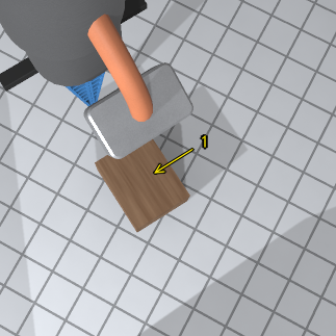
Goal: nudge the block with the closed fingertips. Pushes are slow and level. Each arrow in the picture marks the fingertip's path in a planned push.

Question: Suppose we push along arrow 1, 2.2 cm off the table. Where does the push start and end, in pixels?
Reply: From (192, 149) to (155, 172)

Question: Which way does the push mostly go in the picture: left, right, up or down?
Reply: left

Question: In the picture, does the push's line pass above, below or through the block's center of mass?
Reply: Through it

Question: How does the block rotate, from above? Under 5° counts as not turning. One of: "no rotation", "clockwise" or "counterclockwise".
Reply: no rotation
